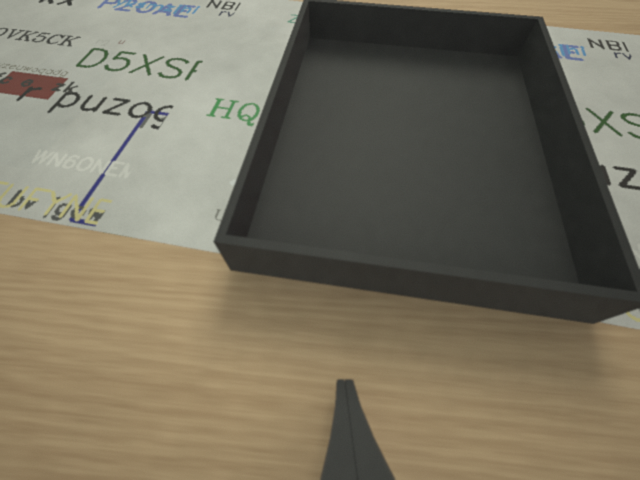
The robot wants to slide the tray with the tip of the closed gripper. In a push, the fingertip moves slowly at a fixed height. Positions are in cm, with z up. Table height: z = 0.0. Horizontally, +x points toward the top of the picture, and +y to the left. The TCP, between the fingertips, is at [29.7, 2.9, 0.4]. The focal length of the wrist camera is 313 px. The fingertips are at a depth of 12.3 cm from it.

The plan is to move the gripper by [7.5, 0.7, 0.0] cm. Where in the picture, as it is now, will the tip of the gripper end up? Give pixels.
[325, 224]

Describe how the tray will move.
It slides, and turns clockwise by about 10° (seen from above).
